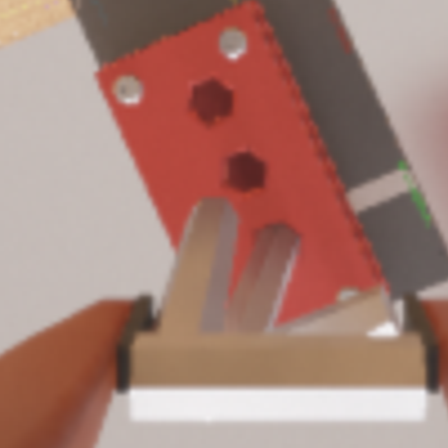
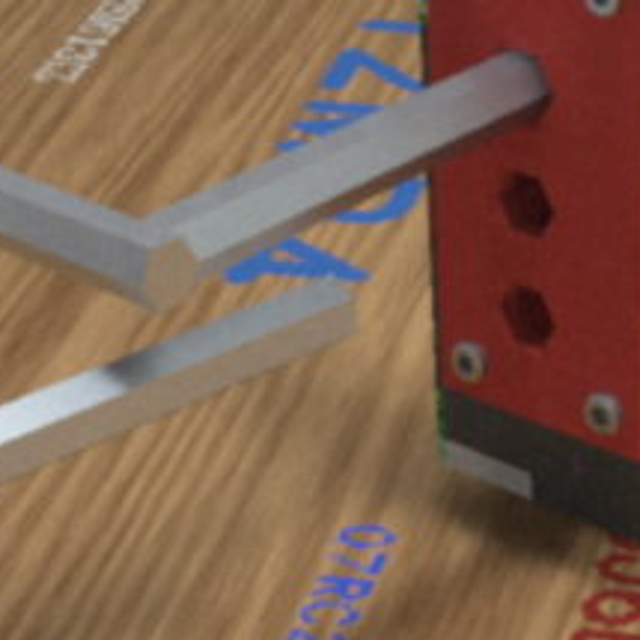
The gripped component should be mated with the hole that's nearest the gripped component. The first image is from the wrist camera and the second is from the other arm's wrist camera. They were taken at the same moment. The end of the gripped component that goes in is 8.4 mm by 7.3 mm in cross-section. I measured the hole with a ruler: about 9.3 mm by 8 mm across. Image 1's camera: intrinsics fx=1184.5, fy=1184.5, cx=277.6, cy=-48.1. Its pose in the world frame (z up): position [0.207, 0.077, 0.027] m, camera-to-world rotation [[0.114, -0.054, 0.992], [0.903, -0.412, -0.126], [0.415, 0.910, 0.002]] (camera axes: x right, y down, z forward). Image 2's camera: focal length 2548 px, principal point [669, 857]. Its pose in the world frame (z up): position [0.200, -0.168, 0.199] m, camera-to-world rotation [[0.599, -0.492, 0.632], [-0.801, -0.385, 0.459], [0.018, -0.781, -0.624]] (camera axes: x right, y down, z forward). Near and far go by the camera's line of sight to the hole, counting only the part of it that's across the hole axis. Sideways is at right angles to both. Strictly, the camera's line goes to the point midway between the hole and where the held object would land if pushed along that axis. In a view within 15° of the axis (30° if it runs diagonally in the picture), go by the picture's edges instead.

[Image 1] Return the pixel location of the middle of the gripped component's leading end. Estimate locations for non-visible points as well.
[213, 218]
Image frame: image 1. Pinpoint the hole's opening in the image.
[244, 174]
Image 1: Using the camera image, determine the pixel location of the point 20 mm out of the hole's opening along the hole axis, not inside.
[228, 201]
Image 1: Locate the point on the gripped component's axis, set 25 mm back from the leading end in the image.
[204, 257]
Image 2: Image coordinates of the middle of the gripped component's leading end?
[339, 306]
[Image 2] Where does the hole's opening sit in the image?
[521, 205]
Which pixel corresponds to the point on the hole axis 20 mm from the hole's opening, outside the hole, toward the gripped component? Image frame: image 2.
[415, 260]
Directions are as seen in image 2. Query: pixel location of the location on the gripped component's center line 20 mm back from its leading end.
[202, 362]
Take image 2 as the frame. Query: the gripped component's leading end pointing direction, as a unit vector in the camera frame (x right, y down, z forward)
[0.69, -0.44, 0.57]
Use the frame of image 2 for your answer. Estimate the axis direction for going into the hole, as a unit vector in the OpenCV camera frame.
[0.60, -0.49, 0.63]
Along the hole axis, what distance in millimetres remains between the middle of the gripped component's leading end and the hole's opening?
33.4 mm
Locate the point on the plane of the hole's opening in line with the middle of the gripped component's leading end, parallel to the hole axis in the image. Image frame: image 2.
[521, 211]
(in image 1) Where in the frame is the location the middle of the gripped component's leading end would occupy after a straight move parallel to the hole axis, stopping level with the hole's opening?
[242, 170]
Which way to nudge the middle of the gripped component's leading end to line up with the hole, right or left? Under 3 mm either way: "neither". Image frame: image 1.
neither
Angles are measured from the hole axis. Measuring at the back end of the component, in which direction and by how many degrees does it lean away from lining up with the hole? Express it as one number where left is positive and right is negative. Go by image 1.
-4°
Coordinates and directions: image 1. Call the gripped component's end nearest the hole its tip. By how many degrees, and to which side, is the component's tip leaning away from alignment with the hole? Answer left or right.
4 degrees, left
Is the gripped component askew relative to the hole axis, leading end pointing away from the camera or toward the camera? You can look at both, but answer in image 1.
Away
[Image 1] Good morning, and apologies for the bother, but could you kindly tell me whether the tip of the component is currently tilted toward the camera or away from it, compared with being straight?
Away
